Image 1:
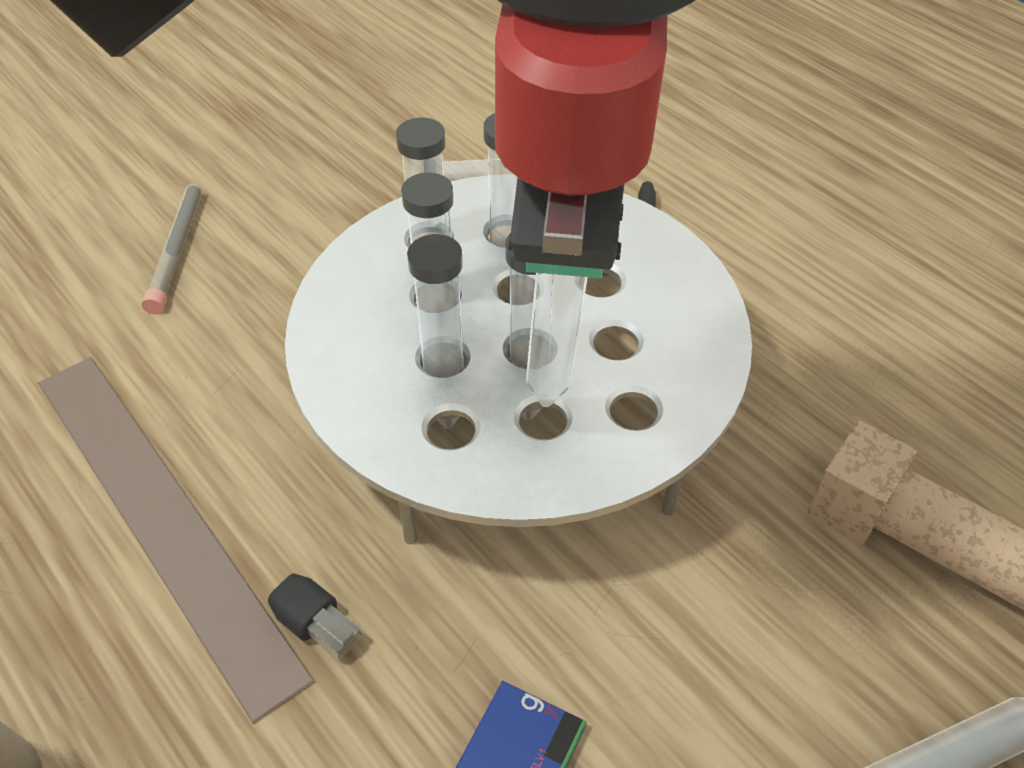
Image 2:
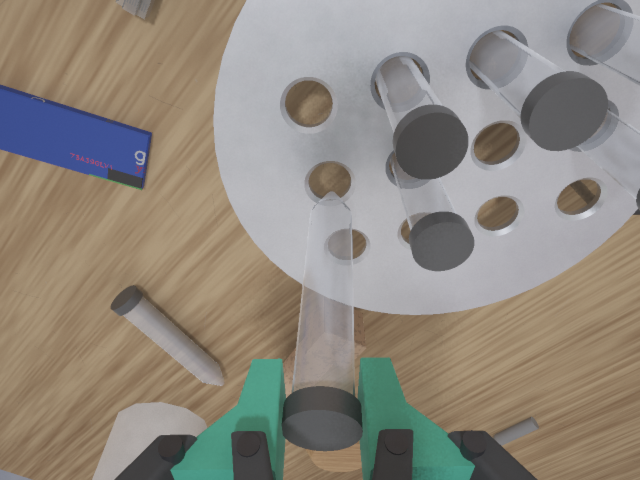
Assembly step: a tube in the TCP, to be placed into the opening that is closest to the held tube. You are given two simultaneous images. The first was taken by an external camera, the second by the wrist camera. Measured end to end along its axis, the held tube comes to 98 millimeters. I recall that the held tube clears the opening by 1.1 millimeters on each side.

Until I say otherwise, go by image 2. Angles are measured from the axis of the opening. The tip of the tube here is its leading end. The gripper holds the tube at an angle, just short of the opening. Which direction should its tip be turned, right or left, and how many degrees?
Left, 3 degrees

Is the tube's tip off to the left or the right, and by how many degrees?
The right, 3°

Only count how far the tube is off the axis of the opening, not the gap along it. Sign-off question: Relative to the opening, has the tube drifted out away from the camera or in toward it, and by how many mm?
Out away from the camera, 0.7 mm

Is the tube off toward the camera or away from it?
away

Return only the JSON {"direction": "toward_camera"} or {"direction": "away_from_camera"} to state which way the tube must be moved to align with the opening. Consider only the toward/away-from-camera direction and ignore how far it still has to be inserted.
{"direction": "toward_camera"}

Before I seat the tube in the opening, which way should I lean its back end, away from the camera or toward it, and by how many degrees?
Toward the camera, by 3 degrees.

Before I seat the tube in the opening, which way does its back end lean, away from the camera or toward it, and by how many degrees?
Away from the camera, by 3 degrees.

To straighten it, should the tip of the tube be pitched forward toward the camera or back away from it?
The tip should be pitched back away from the camera.
